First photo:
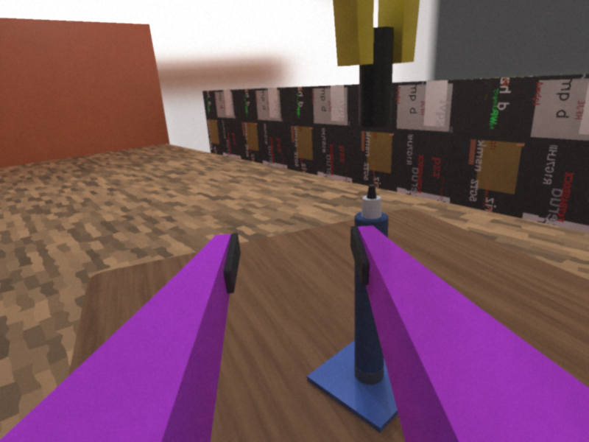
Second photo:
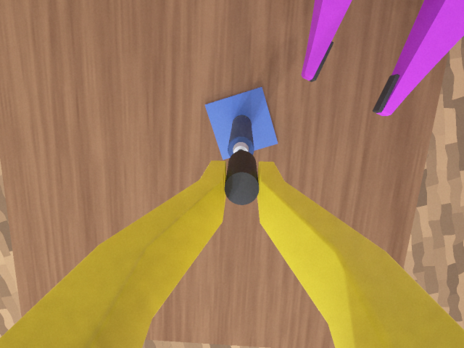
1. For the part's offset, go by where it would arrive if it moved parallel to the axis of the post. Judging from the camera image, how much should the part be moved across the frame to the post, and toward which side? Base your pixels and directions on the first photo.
0.9 mm toward the left
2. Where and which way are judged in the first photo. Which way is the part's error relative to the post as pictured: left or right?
Right
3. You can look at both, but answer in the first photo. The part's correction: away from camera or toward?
Away from the camera.
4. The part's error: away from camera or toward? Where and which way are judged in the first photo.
Toward the camera.
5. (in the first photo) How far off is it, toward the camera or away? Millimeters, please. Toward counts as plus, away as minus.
+2.9 mm
